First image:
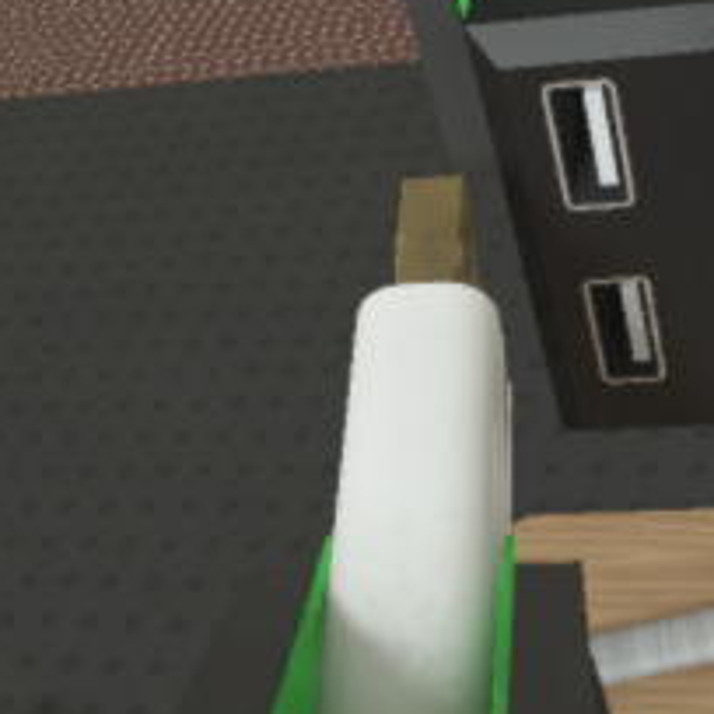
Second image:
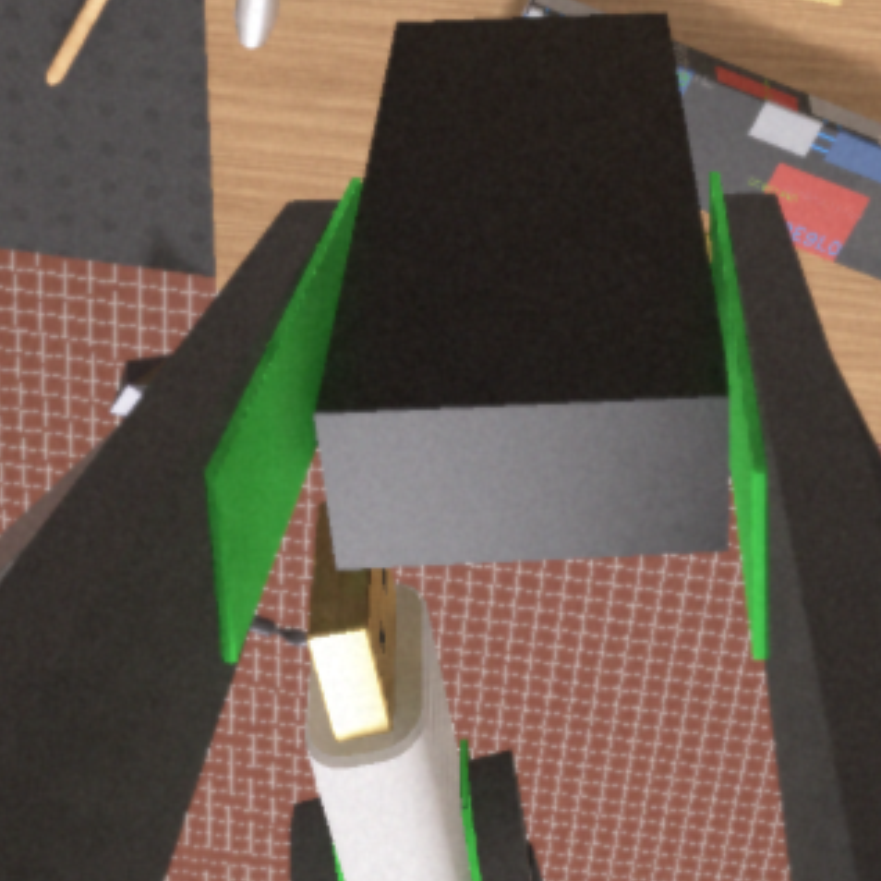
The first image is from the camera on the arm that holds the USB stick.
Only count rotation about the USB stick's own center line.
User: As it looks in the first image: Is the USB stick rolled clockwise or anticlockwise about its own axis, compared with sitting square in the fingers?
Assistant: anticlockwise
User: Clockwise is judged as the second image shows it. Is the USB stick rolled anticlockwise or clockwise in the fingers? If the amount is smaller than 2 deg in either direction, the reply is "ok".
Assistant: clockwise
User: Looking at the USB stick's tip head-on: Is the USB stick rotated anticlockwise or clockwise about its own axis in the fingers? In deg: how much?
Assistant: clockwise, 4 deg
